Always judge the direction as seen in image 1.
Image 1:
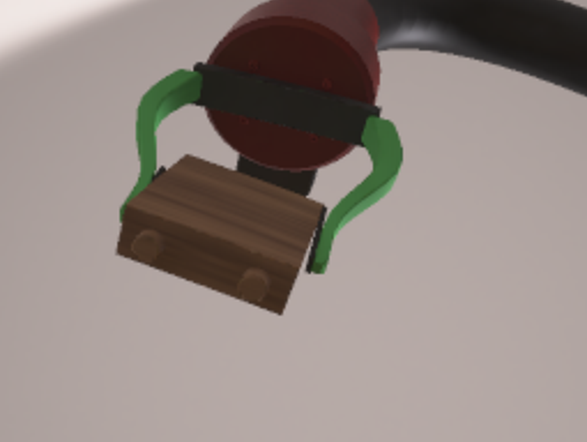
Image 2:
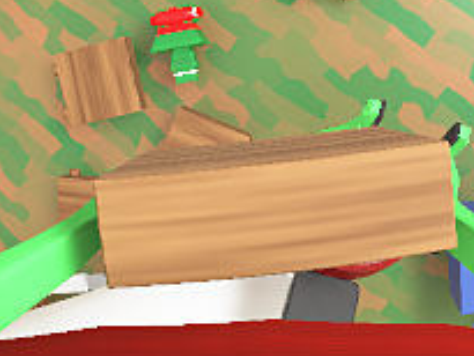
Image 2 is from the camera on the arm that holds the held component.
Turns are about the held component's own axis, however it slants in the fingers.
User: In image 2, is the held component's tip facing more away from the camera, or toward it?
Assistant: Away
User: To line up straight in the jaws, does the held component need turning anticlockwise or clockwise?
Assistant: Anticlockwise
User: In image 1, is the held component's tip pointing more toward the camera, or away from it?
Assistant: Toward
